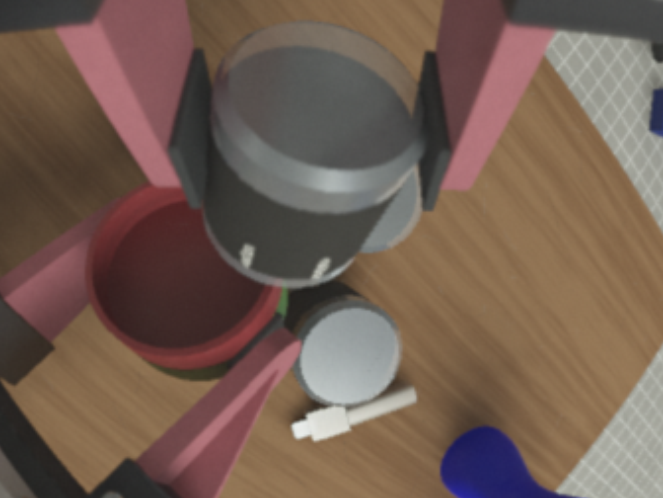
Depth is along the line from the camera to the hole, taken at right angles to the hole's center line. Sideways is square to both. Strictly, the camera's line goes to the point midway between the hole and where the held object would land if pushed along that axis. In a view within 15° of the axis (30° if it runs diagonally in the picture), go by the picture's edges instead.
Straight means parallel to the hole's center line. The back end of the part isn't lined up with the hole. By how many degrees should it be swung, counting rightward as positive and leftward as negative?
-12.9°

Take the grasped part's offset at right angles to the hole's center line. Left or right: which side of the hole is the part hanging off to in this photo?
right

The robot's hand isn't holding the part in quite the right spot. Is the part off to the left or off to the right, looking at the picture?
It's off to the right.
